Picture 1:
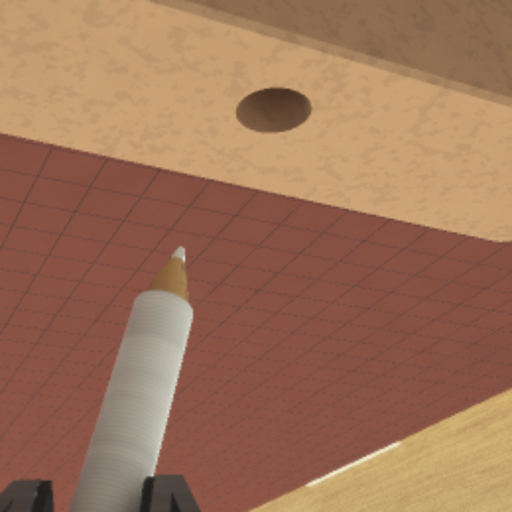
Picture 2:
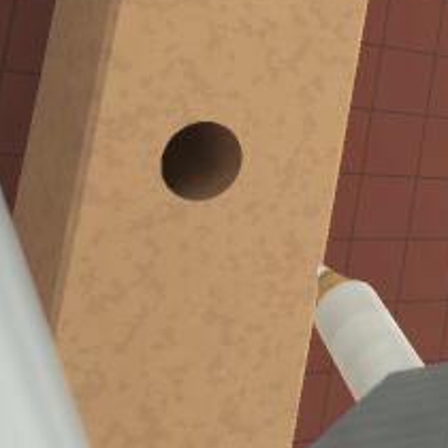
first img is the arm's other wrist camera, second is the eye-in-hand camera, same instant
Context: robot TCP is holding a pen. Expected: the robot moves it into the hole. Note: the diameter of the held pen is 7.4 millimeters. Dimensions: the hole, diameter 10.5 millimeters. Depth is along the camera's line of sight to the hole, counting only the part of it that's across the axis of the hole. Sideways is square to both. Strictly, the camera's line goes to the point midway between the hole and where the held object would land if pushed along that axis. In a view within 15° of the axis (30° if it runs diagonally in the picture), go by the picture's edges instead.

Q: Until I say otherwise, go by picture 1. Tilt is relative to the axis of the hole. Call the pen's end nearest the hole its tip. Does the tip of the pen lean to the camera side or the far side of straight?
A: It leans to the far side, by 11.7°.
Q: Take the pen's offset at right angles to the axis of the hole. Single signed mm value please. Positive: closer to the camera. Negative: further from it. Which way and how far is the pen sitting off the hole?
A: -4
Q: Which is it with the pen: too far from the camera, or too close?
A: Too far from the camera, 4 mm.
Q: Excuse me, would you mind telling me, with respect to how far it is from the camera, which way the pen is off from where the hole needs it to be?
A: Too far from the camera
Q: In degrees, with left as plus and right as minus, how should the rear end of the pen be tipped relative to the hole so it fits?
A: -12.0°
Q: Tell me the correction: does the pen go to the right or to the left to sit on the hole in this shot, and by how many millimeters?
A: To the right, 13 millimeters
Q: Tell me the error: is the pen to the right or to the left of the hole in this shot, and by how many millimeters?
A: To the left, 13 millimeters
